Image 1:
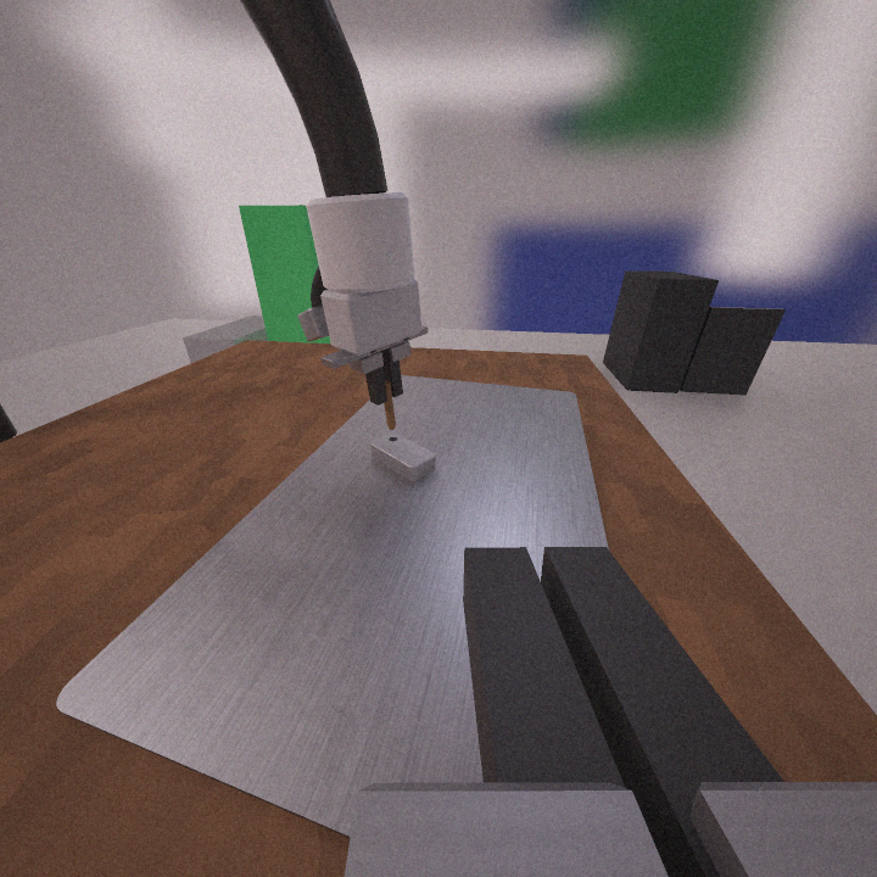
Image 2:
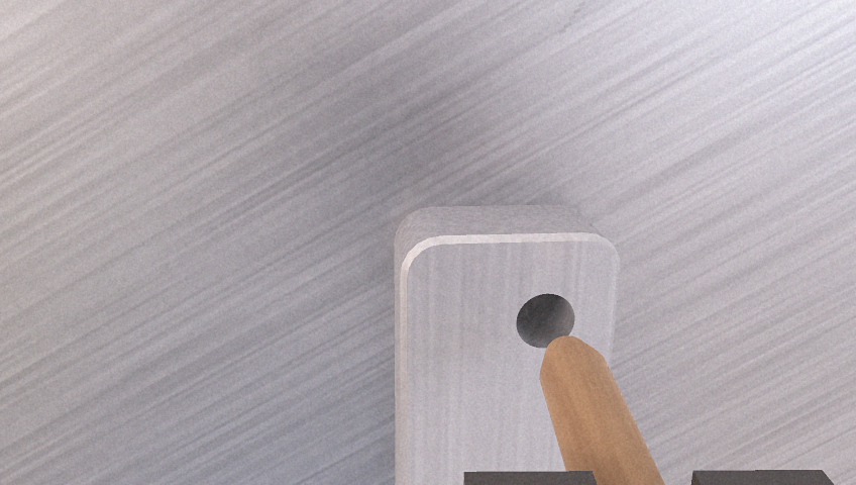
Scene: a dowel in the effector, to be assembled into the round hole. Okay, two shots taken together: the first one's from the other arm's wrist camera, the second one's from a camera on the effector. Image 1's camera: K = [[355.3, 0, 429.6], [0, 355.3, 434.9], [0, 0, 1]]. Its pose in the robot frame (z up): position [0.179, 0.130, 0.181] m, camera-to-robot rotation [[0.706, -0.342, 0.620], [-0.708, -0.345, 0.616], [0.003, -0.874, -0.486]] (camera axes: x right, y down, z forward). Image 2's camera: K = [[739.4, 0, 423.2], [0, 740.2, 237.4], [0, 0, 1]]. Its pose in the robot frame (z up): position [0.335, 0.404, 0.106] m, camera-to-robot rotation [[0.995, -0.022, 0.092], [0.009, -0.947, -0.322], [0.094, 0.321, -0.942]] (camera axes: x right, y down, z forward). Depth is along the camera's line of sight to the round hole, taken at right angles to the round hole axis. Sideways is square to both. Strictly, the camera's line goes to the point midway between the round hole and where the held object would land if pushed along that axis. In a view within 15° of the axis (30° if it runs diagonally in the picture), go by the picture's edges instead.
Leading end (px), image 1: (392, 428)
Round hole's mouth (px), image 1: (393, 439)
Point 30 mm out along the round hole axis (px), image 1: (391, 410)
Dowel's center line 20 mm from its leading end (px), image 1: (389, 409)
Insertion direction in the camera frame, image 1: [0.00, 0.87, 0.49]
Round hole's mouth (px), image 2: (545, 321)
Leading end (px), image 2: (566, 355)
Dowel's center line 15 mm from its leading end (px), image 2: (592, 422)
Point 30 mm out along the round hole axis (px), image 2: (620, 449)
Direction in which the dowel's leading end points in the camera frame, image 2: [0.00, -0.32, 0.95]
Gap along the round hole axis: 11 mm
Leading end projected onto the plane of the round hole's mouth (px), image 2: (543, 316)
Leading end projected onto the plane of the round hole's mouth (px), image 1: (392, 438)

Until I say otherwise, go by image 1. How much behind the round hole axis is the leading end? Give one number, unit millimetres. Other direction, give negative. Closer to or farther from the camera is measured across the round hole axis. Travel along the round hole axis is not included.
0

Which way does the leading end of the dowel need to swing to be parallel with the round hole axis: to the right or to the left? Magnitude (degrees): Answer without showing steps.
Left, 4°

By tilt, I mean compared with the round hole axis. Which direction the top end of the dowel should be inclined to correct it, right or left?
It should be inclined to the right.

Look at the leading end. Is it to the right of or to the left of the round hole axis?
Left

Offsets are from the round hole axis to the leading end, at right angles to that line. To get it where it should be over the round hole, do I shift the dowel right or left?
right

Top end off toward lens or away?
toward

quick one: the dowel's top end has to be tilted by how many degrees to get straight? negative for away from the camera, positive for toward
-3°
